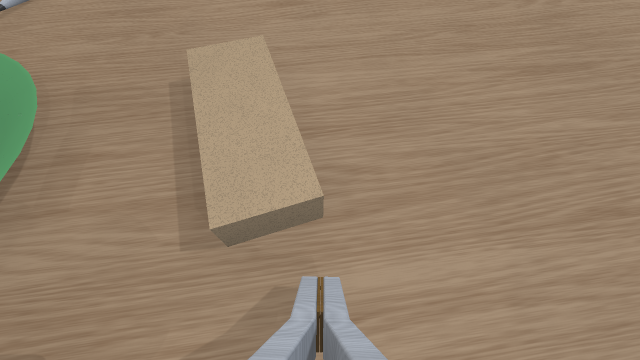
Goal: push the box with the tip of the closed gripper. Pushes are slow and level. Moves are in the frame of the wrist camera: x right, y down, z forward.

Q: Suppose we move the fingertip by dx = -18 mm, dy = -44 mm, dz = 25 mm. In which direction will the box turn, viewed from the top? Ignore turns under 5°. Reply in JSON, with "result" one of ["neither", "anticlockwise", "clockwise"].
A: {"result": "neither"}

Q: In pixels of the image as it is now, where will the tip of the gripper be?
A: (289, 198)
